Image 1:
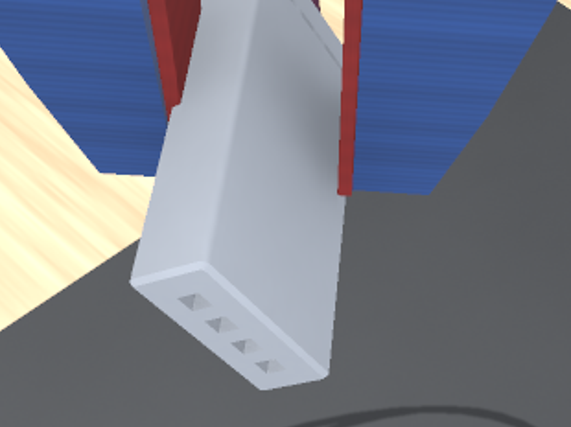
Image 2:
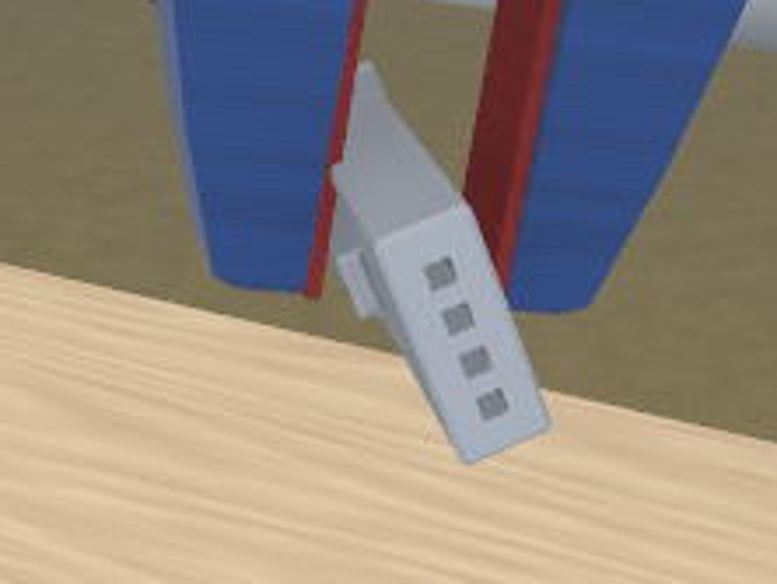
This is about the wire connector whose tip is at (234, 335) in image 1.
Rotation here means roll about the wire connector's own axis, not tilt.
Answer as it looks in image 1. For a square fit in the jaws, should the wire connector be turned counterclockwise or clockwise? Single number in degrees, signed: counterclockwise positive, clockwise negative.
-30
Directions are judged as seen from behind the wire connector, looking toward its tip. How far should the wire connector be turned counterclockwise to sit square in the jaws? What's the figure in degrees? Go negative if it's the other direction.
30
